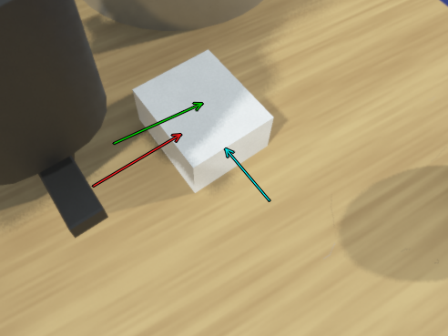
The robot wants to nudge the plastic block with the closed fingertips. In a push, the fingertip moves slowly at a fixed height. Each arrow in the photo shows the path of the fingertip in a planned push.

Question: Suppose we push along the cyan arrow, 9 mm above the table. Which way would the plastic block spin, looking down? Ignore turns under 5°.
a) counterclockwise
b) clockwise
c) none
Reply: c
